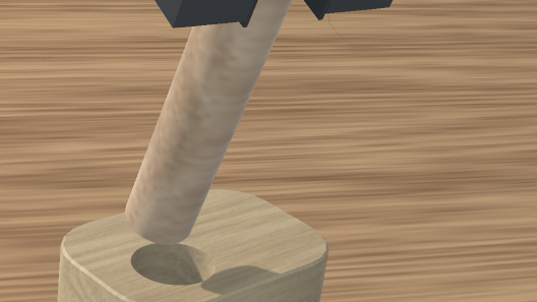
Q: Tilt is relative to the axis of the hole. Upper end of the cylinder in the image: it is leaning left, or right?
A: right
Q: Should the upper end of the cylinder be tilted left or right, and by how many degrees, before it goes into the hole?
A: Left, 12 degrees
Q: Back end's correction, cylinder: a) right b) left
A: b
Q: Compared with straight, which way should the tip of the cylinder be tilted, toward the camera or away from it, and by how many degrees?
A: Toward the camera, 19°
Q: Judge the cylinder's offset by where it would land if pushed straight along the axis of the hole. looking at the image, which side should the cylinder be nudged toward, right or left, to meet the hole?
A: right
